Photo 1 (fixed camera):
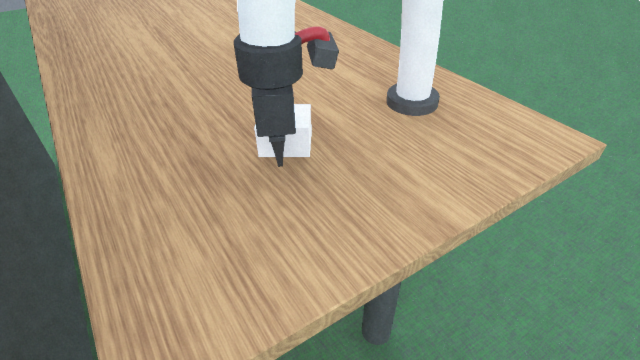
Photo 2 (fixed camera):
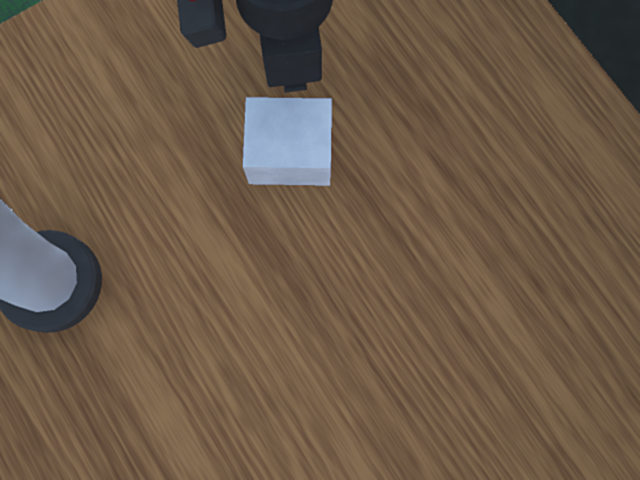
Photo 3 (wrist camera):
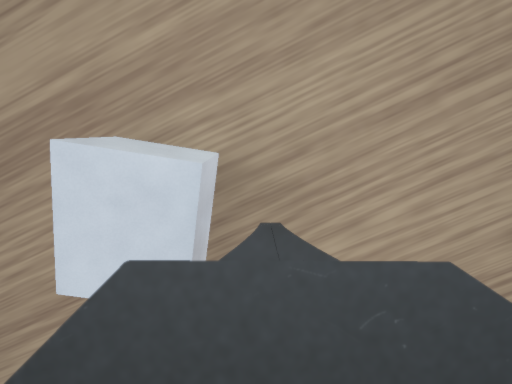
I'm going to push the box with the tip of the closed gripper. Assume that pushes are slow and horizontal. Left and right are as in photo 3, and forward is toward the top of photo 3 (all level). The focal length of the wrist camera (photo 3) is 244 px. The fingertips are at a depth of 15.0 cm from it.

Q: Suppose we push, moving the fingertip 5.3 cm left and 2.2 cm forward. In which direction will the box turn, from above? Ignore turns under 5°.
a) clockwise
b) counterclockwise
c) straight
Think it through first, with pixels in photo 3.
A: The push goes from (270, 227) to (180, 193).
In photo 3, it goes mostly left.
The center of mass is at (147, 214). Projected to the push's height, it's at (154, 209).
The push's line passes above the center of mass.
Pushing left, above the center of mass, turns it counterclockwise.
Answer: b
